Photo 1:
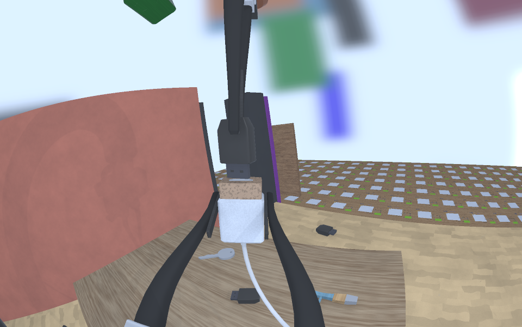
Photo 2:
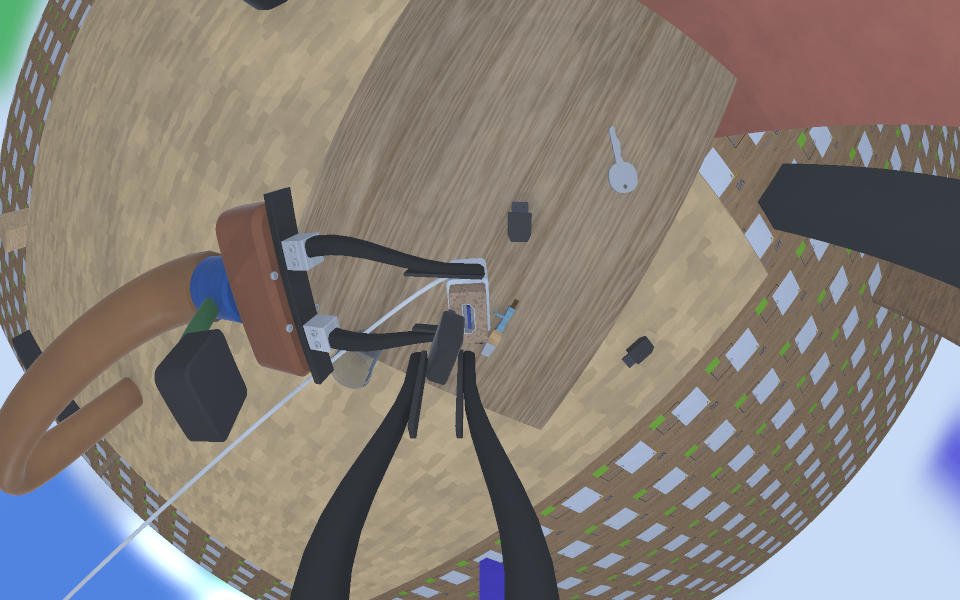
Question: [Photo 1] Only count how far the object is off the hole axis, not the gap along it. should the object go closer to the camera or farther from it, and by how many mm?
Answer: farther from the camera, 8.7 mm
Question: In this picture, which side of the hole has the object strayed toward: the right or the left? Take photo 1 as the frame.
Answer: It has strayed toward the left.
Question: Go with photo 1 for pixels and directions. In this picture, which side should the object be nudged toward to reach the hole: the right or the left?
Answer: It should be nudged toward the right.
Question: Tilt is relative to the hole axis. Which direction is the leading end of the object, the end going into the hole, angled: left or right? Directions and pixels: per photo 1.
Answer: right
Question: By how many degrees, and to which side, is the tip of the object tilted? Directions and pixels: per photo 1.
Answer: 4° to the right
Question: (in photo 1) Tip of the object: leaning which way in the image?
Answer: Right
